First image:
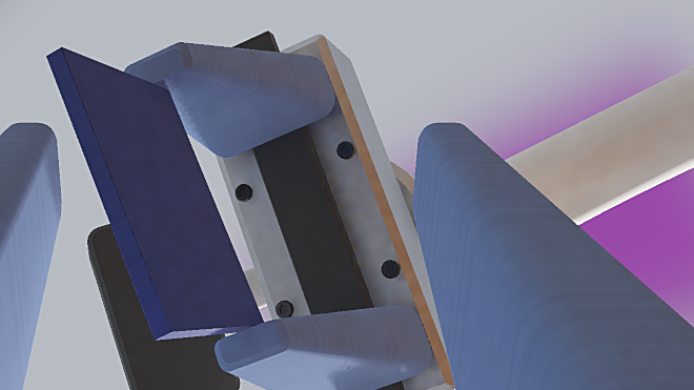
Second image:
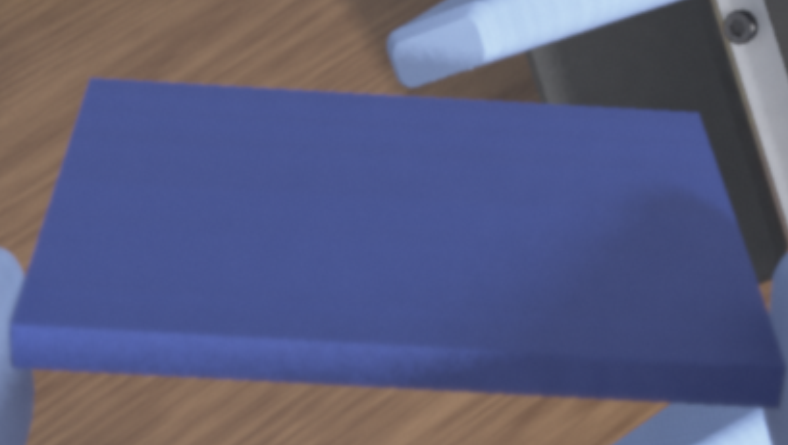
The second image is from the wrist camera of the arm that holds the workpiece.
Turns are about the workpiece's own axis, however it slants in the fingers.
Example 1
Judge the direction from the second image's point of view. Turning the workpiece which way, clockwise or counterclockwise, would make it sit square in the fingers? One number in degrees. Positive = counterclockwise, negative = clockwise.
4

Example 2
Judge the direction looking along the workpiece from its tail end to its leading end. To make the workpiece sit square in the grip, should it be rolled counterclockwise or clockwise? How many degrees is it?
4 degrees counterclockwise
